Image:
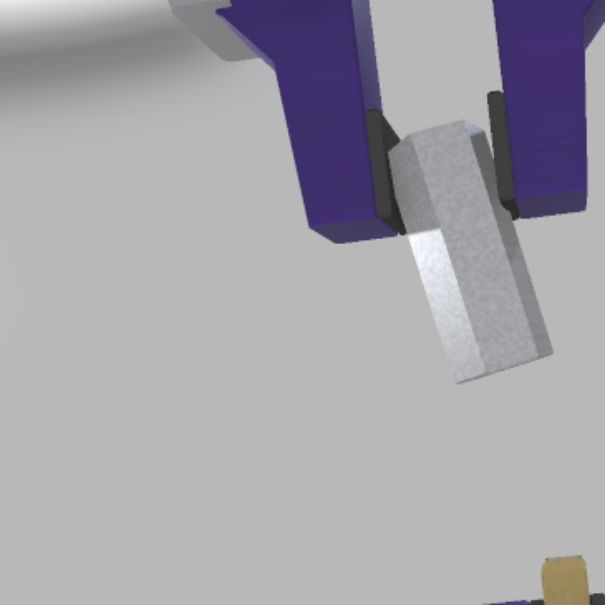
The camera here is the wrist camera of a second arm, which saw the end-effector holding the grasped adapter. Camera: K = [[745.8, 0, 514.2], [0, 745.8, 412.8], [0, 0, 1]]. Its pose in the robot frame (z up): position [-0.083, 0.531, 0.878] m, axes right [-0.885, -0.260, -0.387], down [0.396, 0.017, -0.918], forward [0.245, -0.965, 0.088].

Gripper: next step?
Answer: Tilt the grasped adapter's rear end 11° right and 4° to the far side, pivoting on its leading end. Roll it 16° counterclockwise, as seen from its rear end. Move the grasped adapter 5 mm right and 3 mm to the far side. Then guide it straight on.
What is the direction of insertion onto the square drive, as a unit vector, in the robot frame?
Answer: [0.29, 0.00, -0.96]
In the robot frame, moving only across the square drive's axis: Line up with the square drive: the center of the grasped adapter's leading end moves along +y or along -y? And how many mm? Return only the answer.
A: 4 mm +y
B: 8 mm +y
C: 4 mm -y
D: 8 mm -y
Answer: C
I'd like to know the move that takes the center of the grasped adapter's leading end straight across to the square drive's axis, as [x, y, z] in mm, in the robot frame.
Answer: [-4.0, -3.9, -1.2]
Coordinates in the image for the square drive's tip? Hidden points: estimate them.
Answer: [562, 559]
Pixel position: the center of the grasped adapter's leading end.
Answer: [505, 369]
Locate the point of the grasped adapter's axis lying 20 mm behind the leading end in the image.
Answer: [462, 231]
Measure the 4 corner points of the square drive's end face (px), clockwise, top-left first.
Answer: [545, 557], [580, 554], [581, 561], [543, 565]
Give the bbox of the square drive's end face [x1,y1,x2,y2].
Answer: [543, 554, 581, 565]
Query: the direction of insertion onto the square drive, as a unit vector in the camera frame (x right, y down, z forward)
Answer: [0.11, 0.99, -0.01]
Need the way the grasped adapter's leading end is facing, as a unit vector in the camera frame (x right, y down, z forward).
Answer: [0.30, 0.95, 0.05]
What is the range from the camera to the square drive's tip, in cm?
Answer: 10.9 cm
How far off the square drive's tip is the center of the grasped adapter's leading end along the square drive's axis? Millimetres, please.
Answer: 28 mm
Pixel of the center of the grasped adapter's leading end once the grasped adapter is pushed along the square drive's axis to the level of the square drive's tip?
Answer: [527, 567]
